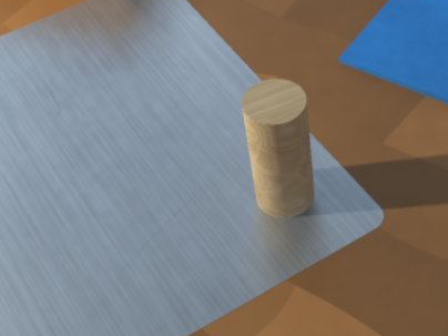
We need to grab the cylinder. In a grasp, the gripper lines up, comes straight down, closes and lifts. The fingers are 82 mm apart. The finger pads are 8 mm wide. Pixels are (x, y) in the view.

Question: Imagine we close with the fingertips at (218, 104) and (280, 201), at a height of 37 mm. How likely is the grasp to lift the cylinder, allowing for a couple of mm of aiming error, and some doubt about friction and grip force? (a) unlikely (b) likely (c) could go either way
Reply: c
